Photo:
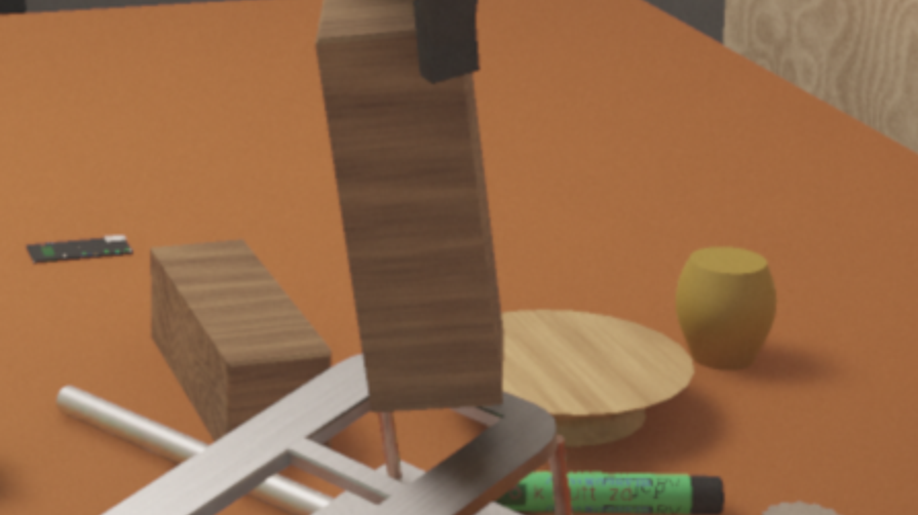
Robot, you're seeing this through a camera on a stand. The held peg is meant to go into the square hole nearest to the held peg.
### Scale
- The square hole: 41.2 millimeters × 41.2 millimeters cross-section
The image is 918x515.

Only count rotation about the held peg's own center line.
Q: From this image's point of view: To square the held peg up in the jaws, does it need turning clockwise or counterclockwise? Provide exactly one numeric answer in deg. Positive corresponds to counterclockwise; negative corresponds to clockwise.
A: 30
